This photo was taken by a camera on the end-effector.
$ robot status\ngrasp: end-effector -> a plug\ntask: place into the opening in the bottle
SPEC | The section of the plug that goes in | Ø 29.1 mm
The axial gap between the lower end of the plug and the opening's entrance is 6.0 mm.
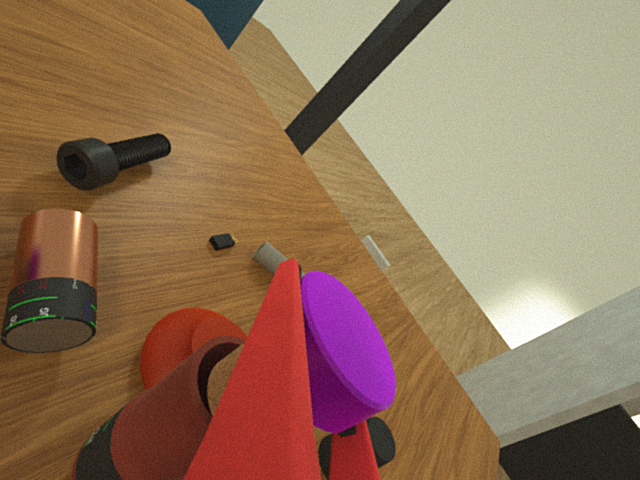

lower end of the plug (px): (243, 399)
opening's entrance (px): (236, 383)
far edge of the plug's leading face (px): (265, 382)
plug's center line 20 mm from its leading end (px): (290, 370)
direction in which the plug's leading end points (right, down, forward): [-0.77, 0.57, 0.31]
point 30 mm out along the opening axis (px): (295, 341)
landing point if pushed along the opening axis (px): (232, 406)
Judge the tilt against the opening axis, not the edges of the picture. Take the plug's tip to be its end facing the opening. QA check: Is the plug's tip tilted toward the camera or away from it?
The tip is tilted 8° toward the camera.
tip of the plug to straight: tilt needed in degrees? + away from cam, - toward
+8°
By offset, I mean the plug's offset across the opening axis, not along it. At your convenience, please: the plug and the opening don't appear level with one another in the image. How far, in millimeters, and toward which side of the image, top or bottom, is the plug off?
Toward the bottom, 5 mm
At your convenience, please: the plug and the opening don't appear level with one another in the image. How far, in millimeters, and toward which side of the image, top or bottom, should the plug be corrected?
Toward the top, 5 mm
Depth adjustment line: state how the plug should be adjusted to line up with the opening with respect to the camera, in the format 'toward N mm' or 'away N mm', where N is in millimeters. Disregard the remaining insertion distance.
away 6 mm
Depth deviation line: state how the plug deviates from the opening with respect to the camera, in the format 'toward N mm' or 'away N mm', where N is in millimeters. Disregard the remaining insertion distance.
toward 6 mm
